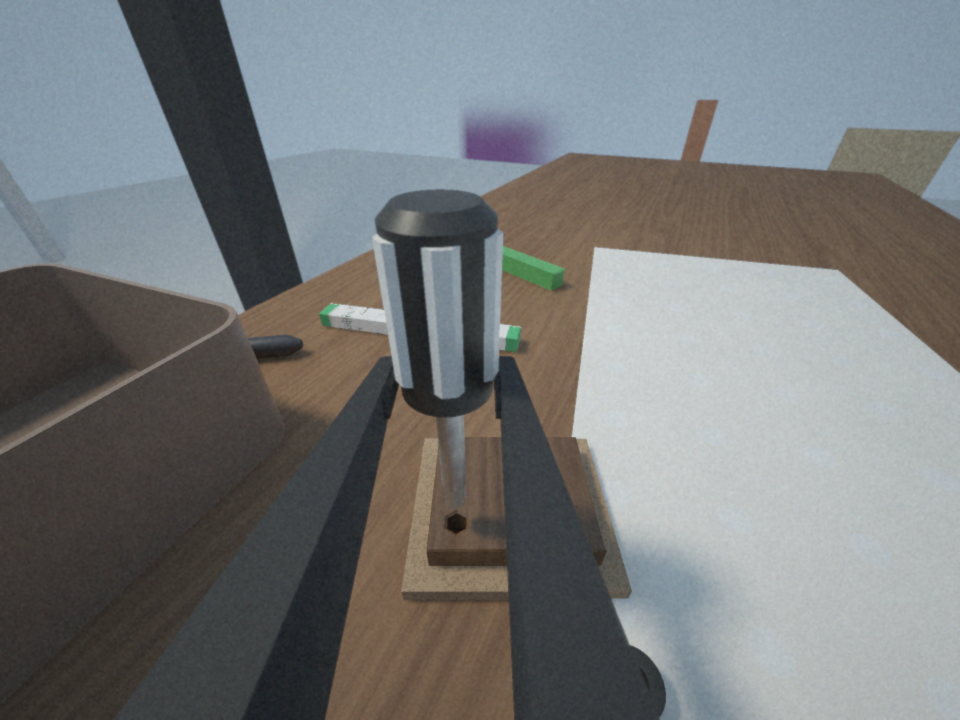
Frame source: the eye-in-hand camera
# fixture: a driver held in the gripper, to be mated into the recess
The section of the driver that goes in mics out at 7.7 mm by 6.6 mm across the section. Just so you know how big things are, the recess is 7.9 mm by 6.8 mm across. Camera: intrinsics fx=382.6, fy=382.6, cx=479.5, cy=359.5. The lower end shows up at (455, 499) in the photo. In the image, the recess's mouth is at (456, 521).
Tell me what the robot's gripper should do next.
It's lined up and straight, so guide it straight in.
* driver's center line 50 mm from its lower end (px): (447, 384)
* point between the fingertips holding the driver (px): (447, 362)
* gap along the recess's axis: 13.1 mm
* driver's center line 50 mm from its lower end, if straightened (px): (447, 384)
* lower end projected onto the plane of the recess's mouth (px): (456, 521)
